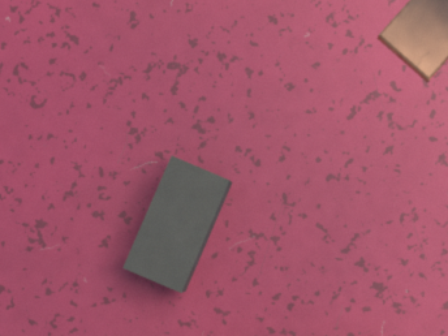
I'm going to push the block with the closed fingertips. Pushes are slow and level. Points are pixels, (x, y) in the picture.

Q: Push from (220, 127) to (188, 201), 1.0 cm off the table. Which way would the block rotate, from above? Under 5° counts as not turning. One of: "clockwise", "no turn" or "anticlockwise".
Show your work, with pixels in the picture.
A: In the picture, it goes mostly down.
The center of mass is at (178, 224).
The push's line passes through the center of mass.
Pushing down, through the center of mass, slides it with almost no turn.
Answer: no turn
